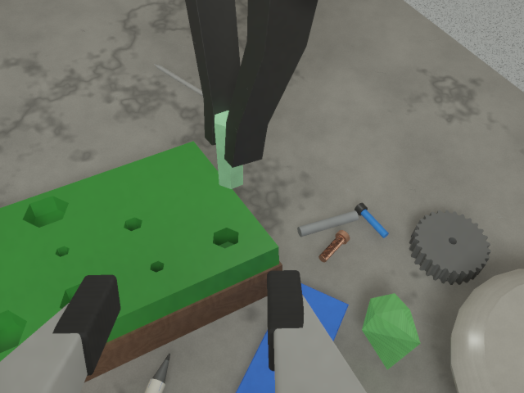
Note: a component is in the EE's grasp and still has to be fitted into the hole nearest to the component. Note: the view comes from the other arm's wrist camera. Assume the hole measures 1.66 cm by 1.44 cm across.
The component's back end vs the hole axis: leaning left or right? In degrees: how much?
right, 1°
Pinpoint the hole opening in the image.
(225,237)
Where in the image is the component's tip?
(231,180)
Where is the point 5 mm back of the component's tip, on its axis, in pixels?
(230,172)
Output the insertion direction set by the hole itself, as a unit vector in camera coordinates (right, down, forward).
[0.03, 0.74, 0.67]
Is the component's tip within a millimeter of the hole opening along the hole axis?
no
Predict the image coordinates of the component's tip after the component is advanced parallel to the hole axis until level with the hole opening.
(236,239)
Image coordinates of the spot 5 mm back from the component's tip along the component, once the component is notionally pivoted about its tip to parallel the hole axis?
(230,172)
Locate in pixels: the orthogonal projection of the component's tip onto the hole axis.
(219,179)
